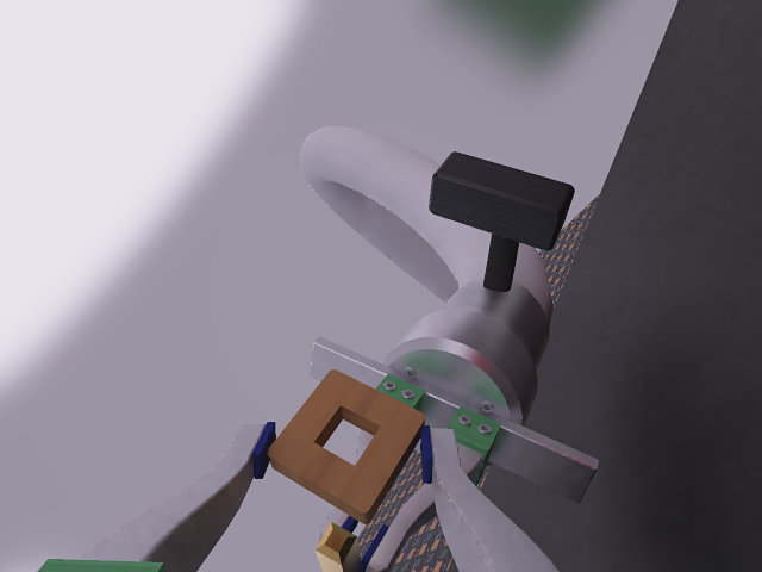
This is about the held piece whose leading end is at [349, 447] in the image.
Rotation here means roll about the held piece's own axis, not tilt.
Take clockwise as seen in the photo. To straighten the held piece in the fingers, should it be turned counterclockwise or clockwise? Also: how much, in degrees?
Counterclockwise, 29°
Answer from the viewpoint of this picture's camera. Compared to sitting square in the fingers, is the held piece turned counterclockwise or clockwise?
Clockwise
